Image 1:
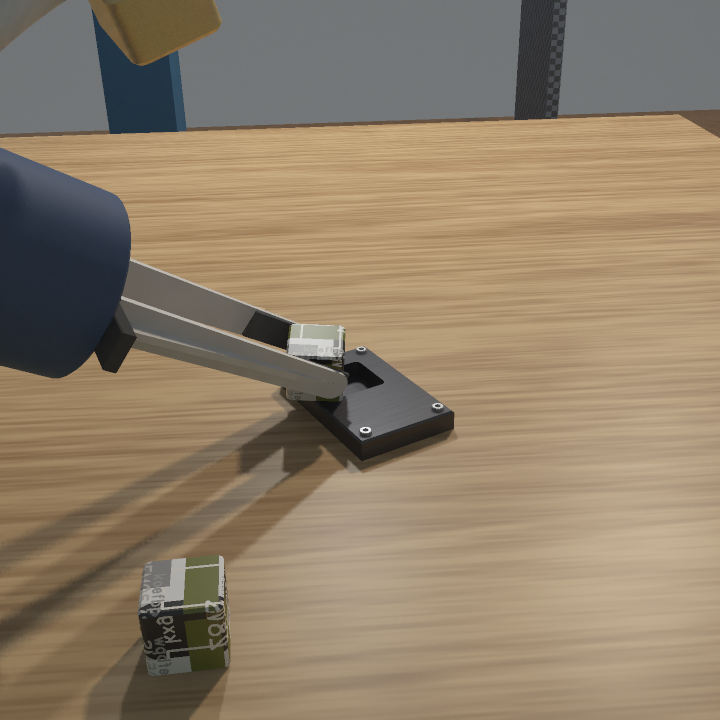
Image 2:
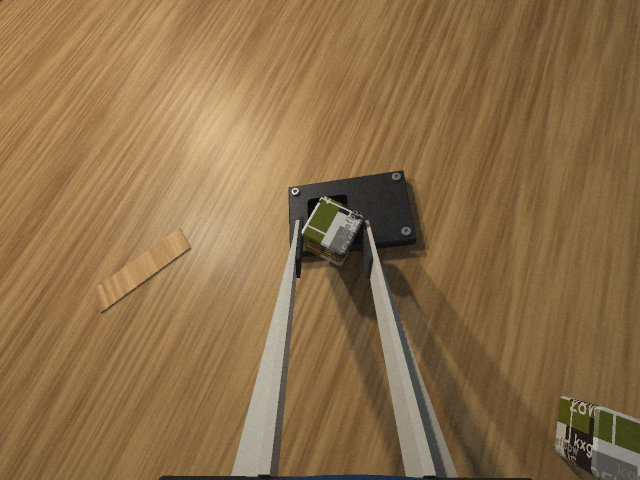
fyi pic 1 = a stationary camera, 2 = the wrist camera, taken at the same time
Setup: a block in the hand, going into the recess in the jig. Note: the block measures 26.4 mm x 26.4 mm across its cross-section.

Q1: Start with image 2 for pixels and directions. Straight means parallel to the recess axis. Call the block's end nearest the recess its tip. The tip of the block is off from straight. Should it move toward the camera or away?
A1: toward
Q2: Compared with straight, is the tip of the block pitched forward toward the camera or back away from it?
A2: The tip is pitched back away from the camera.
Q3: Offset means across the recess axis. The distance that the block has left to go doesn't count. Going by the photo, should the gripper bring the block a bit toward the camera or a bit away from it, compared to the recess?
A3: A bit away from the camera, 18 mm.
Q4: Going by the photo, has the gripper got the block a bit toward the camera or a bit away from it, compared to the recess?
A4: A bit toward the camera, 18 mm.
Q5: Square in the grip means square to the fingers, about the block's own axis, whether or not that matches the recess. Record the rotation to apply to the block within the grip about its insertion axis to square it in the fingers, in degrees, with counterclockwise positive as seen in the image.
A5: +27°
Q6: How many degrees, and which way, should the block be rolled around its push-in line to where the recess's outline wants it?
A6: 31° counterclockwise.
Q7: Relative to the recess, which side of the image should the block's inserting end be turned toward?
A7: Right
